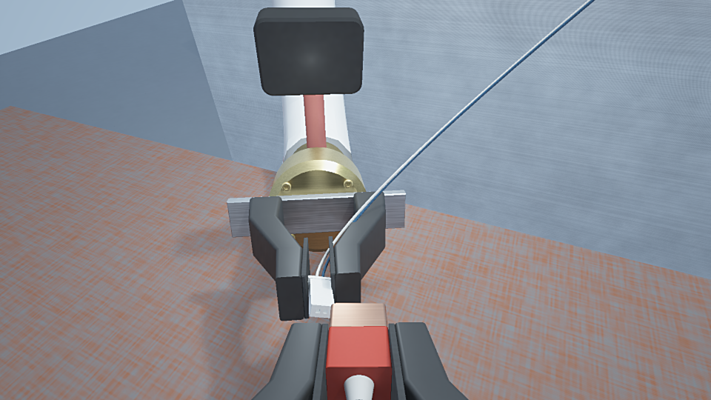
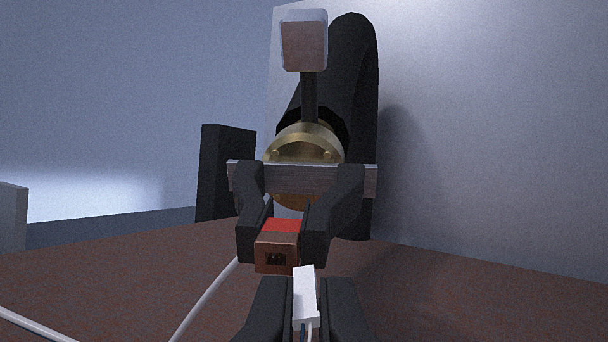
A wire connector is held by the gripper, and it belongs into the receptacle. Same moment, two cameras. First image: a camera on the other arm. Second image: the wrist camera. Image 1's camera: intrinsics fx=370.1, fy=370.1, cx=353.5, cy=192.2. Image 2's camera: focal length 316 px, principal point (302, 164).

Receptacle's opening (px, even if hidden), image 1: (358, 319)
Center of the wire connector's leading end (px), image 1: (321, 311)
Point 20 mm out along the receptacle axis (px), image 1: (357, 280)
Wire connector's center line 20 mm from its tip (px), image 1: (319, 285)
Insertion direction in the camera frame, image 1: [0.00, 0.43, -0.90]
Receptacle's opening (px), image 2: (275, 259)
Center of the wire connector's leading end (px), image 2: (304, 270)
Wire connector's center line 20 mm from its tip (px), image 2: (306, 316)
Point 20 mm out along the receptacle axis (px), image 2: (263, 290)
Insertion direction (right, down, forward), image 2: [0.11, -0.25, 0.96]
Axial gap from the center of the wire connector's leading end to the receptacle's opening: 4.9 mm
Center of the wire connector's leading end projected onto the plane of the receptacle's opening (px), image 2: (305, 263)
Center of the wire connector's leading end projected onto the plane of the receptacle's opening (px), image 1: (320, 322)
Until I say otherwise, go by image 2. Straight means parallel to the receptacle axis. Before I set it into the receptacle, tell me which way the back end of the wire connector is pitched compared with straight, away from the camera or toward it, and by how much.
Away from the camera by 12°
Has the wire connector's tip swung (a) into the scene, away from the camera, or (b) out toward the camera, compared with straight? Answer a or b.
b
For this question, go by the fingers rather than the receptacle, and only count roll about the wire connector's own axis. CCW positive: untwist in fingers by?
-11°
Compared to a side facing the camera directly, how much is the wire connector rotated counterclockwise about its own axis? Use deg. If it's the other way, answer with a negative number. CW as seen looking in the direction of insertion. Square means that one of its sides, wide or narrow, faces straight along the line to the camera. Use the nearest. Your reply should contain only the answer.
9
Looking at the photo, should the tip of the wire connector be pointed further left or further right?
It should be pointed further right.
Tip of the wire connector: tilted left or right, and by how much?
Left by 11°
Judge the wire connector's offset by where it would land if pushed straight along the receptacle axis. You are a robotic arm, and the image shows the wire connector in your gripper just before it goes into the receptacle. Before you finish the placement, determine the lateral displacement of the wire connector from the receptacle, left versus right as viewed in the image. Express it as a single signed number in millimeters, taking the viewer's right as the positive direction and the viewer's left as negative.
+12.3 mm
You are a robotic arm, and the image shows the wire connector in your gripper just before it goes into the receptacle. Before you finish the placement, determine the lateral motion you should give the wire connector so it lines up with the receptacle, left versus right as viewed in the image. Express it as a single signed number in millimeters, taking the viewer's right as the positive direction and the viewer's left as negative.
-12.3 mm
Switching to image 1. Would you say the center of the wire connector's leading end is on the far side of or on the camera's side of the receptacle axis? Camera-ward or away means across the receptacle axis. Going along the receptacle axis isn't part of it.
Far side
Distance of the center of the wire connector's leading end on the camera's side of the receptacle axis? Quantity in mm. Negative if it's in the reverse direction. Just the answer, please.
-1.8
